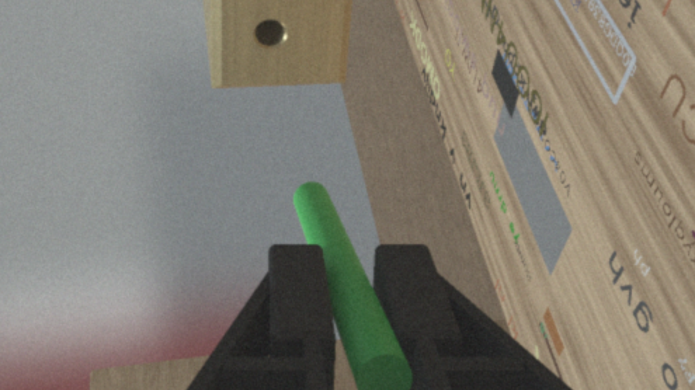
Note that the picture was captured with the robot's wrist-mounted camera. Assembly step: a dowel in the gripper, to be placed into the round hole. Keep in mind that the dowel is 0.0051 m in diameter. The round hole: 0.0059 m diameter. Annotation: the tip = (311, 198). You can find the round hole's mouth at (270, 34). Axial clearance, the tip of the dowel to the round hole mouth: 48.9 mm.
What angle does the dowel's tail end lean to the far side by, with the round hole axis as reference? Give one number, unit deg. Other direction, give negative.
-18
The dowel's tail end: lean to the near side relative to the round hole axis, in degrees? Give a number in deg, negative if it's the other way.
+18
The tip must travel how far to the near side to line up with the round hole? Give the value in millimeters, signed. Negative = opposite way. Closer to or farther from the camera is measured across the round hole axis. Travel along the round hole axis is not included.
+0.3
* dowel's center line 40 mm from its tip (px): (380, 369)
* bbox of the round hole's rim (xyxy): [255, 21, 285, 47]
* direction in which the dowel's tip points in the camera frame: [-0.08, -0.16, 0.98]
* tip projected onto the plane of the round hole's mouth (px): (269, 35)
